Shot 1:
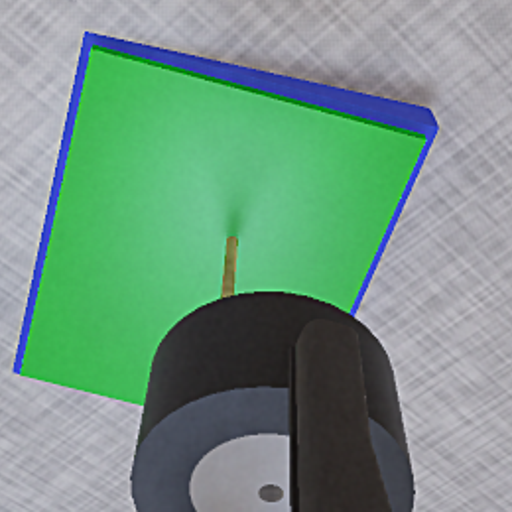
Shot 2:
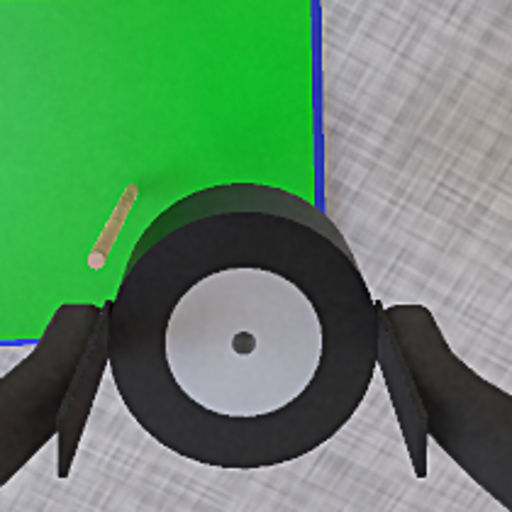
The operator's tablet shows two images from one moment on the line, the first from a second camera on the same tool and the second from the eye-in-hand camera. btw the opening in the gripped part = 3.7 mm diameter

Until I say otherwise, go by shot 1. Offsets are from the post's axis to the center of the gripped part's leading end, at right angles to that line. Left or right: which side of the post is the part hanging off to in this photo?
right
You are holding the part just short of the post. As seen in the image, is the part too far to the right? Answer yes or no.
Yes
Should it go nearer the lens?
No
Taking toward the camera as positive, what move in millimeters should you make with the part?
-25 mm
